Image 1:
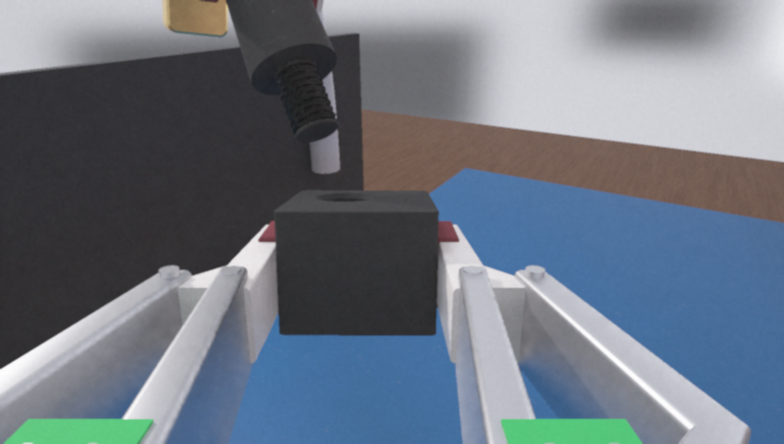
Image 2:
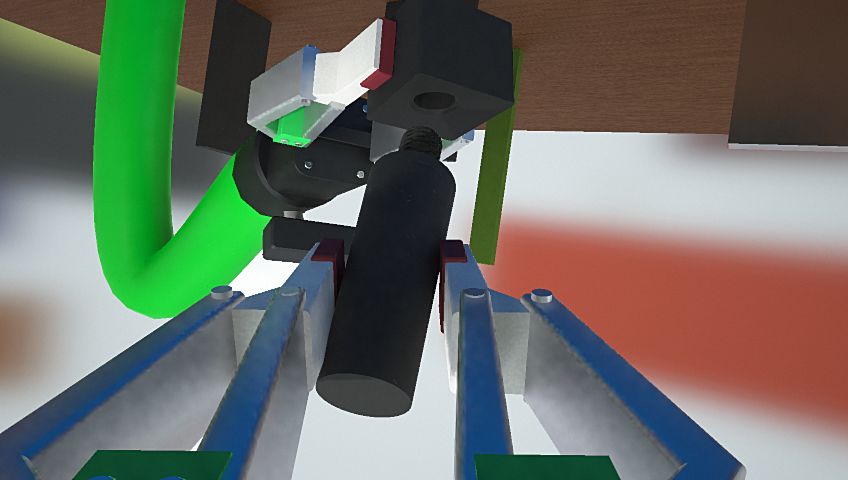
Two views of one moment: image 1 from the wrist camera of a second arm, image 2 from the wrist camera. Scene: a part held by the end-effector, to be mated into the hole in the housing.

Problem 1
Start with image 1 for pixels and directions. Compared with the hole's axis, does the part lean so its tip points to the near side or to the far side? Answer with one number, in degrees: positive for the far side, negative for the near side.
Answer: -23
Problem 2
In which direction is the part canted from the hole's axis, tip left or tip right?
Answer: right
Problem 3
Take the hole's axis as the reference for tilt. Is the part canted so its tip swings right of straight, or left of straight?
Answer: Right
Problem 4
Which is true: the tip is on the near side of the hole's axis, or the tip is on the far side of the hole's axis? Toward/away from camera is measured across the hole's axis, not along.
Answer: far side
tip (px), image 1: [318, 132]
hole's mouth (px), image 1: [346, 197]
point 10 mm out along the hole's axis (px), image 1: [345, 167]
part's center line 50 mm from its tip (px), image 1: [270, 7]
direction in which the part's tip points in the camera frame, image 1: [0.36, 0.92, -0.16]
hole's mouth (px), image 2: [434, 104]
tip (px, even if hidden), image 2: [422, 141]
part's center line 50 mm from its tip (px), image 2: [399, 240]
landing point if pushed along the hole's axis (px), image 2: [422, 90]
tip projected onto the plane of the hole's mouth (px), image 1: [319, 194]
